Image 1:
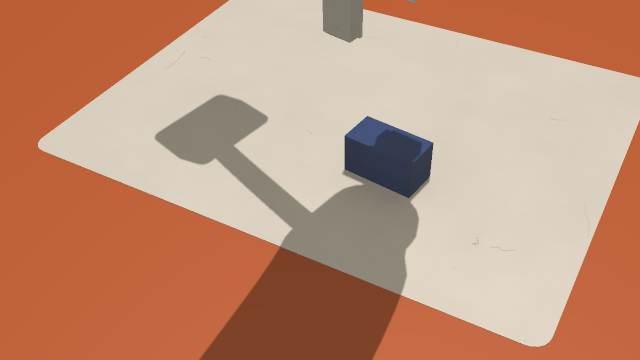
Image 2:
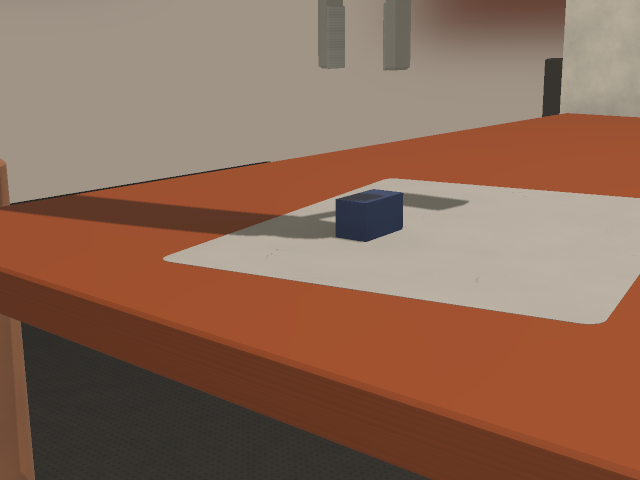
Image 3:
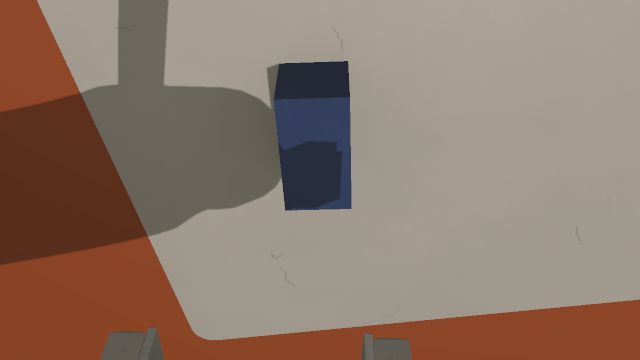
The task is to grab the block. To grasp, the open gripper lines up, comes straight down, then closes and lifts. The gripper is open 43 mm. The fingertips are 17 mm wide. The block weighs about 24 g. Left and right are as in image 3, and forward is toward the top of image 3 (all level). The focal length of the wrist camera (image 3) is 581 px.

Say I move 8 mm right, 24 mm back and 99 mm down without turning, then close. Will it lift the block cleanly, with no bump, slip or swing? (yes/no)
yes

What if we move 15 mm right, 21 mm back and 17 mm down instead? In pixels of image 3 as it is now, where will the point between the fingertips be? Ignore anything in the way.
[331, 350]
